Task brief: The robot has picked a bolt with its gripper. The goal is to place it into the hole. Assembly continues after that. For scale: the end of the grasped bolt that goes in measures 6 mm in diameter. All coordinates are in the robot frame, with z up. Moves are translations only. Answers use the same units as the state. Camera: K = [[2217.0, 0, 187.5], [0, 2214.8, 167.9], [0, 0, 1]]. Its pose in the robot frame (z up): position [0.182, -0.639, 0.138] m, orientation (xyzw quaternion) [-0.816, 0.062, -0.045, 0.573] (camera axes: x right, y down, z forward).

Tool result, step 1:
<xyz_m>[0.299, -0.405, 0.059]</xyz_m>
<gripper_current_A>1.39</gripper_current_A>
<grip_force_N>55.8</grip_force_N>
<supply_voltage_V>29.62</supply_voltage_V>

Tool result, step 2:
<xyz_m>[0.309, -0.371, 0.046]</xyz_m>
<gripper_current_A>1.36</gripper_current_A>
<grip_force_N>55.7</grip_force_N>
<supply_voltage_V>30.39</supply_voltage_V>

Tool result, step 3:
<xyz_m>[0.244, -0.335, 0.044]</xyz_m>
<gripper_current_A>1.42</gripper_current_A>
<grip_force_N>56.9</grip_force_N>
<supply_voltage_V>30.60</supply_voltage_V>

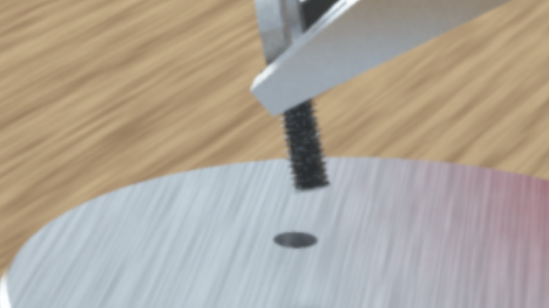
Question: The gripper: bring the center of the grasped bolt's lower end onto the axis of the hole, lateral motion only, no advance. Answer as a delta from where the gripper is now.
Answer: [-0.001, 0.007, 0.000]
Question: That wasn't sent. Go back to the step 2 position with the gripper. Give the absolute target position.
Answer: [0.309, -0.371, 0.046]
